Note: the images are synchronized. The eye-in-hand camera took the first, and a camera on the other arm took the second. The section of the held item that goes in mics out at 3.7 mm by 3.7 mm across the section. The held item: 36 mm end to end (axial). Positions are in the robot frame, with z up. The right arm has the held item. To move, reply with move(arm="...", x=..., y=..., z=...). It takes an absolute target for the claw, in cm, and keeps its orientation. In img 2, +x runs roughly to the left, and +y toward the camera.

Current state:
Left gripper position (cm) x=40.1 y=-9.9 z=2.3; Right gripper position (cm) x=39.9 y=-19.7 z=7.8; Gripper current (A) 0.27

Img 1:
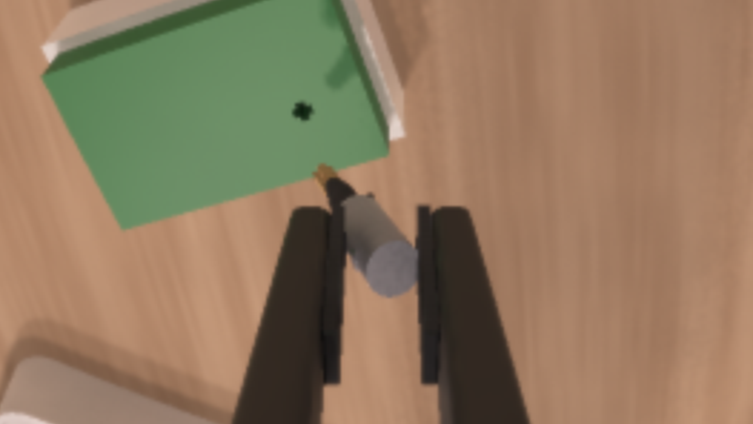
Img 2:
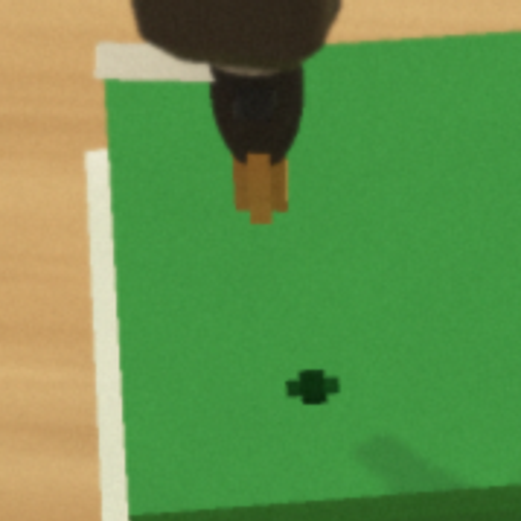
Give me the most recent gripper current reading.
0.27 A
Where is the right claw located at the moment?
x=39.9 y=-19.7 z=7.8
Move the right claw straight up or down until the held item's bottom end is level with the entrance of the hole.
move(arm="right", x=39.9, y=-19.7, z=5.8)
